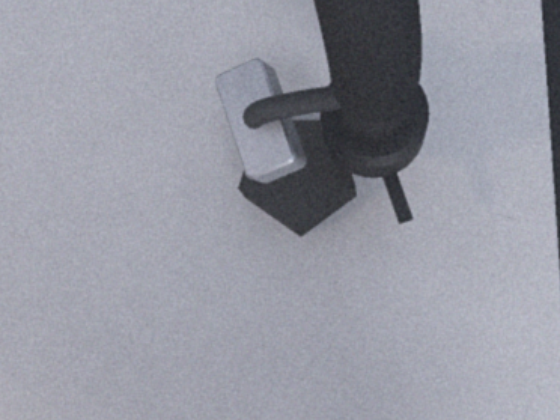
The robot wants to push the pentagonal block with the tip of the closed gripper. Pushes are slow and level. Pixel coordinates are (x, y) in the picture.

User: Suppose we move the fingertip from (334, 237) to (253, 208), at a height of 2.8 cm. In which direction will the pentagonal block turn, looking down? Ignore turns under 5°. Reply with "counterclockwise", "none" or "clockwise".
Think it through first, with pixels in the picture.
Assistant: In the picture, it goes mostly left.
The center of mass is at (298, 174).
The push's line passes below the center of mass.
Pushing left, below the center of mass, turns it clockwise.
Answer: clockwise
